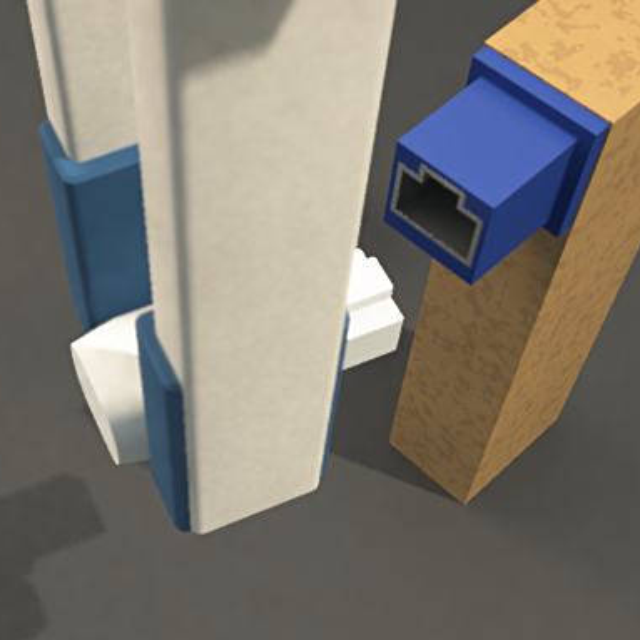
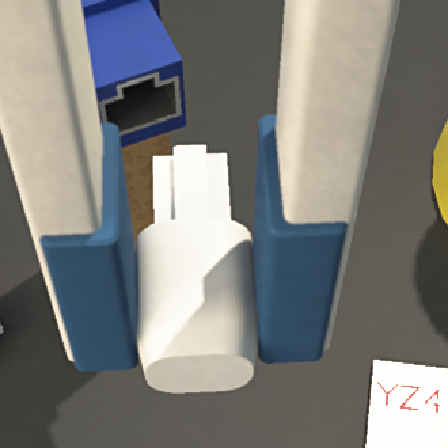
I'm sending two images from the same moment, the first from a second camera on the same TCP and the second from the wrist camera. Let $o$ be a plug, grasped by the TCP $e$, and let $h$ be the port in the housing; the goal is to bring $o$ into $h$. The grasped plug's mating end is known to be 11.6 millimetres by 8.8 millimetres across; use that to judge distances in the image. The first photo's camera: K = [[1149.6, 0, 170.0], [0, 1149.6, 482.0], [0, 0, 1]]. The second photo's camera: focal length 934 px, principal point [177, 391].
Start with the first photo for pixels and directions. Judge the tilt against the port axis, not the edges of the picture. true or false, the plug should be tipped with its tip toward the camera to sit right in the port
false
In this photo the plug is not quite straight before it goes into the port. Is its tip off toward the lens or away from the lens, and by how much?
Toward the lens, 9°
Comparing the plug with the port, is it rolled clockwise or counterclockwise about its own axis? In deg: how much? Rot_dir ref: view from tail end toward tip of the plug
Clockwise, 1 deg
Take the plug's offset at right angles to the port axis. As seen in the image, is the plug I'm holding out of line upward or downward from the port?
downward
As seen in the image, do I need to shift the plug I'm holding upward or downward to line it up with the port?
upward
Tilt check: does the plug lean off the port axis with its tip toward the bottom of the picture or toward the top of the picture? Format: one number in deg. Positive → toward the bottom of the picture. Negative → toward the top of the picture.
18
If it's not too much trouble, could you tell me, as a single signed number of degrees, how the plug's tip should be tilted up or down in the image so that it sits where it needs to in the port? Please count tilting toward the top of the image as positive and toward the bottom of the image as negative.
+18°
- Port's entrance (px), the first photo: [434, 215]
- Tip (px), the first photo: [379, 298]
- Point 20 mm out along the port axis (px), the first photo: [325, 303]
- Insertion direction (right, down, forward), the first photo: [0.74, -0.61, 0.29]
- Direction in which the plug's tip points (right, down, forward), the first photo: [0.92, -0.36, 0.14]
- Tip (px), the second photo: [190, 168]
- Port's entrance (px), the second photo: [141, 108]
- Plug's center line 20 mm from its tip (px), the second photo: [194, 269]
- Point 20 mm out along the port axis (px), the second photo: [185, 195]
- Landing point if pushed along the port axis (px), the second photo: [160, 110]
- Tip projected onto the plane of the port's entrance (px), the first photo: [452, 239]
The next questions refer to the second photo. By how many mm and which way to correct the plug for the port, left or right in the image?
2.7 mm left
